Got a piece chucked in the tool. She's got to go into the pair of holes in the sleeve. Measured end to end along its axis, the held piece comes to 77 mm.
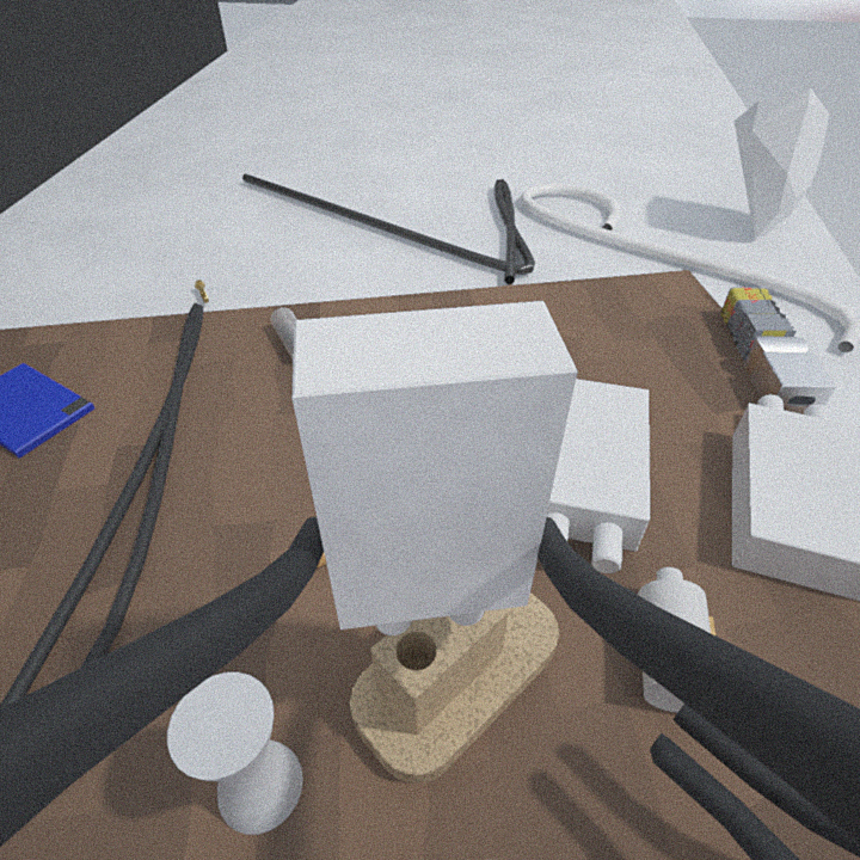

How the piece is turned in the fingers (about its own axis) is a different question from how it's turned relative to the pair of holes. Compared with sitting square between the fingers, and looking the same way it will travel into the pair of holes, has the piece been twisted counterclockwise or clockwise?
counterclockwise

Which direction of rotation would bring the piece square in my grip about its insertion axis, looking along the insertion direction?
Clockwise

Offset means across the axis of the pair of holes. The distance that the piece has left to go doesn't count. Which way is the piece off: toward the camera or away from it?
Toward the camera, 2 mm.

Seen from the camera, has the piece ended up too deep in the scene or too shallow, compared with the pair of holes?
Too shallow

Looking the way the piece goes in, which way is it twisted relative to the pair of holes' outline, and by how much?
Clockwise, 35°

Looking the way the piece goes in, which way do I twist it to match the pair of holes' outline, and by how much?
Counterclockwise, 35°

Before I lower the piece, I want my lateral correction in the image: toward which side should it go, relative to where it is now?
The right.

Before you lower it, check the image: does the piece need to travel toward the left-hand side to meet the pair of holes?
No
